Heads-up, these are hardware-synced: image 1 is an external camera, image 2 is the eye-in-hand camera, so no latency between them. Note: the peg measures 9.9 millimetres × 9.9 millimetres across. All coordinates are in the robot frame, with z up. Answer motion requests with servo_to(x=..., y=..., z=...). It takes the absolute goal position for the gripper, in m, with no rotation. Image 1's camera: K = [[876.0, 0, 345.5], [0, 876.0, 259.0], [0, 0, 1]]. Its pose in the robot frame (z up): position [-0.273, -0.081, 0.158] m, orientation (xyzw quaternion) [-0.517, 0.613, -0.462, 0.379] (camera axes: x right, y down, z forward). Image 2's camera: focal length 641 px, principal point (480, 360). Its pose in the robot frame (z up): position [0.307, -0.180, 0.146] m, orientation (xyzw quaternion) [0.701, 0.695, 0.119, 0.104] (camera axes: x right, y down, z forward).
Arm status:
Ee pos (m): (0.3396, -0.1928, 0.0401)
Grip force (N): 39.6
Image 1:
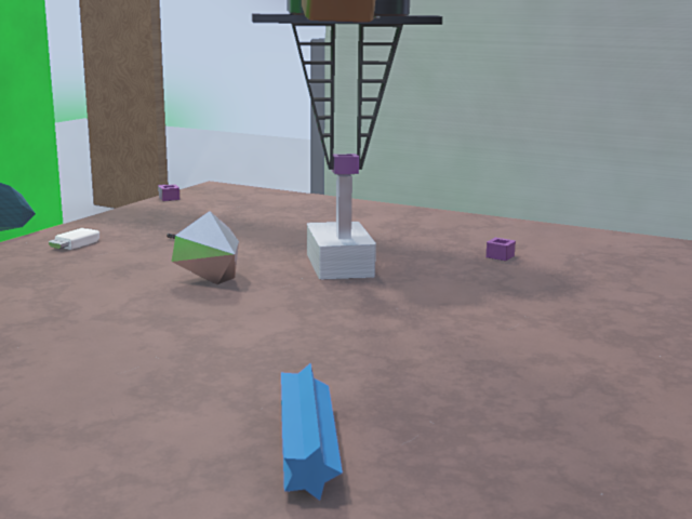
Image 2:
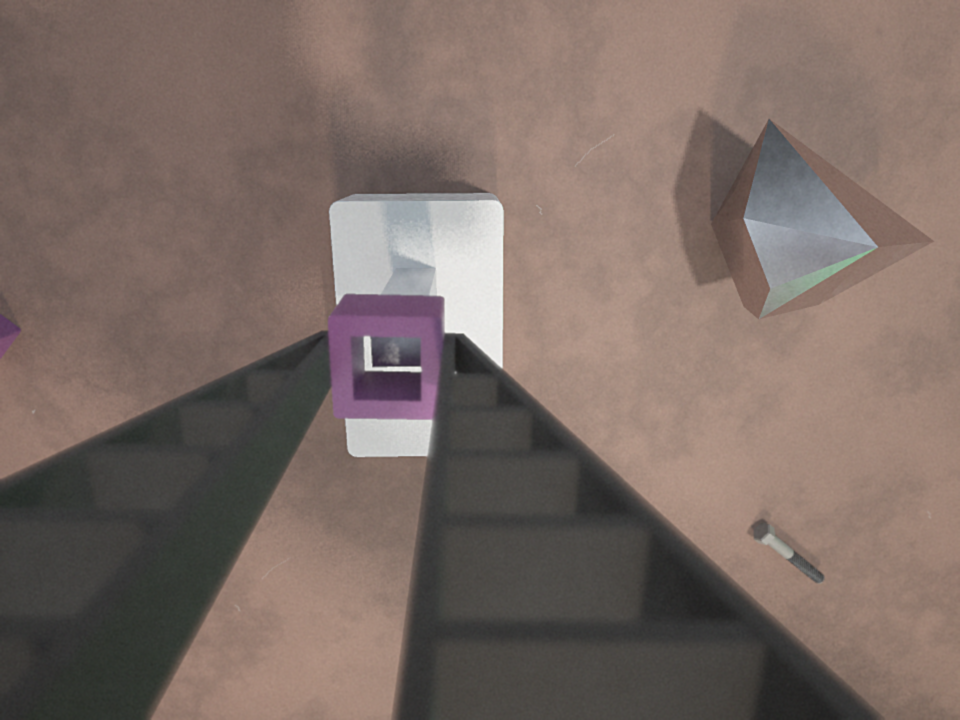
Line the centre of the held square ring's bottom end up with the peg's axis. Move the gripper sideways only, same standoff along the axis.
servo_to(x=0.3399, y=-0.1925, z=0.0401)

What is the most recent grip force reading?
39.6 N

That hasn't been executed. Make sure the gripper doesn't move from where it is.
servo_to(x=0.3396, y=-0.1928, z=0.0401)
